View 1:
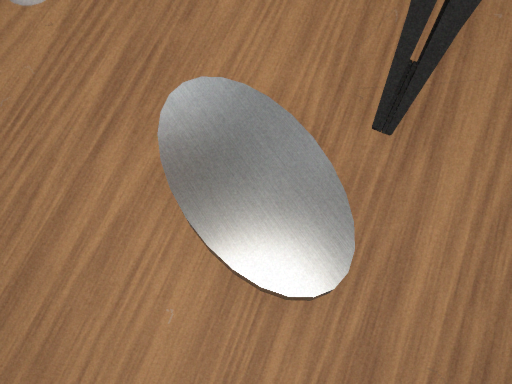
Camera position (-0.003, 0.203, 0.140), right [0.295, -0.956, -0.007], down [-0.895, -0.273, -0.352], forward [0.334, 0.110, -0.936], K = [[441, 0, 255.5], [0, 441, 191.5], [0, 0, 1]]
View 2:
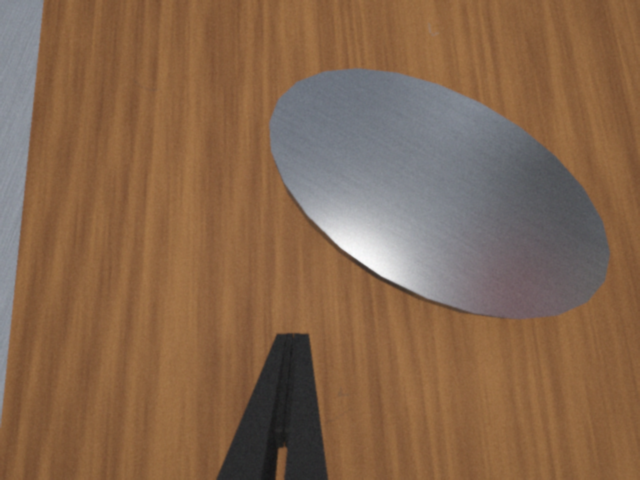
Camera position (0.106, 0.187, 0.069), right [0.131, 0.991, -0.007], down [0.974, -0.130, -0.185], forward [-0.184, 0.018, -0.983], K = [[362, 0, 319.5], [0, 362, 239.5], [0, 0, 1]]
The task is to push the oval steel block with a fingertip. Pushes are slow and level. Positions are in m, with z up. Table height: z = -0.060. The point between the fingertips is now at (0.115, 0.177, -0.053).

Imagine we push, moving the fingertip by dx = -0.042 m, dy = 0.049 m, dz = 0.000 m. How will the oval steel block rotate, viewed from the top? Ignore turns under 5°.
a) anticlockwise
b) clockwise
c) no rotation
c
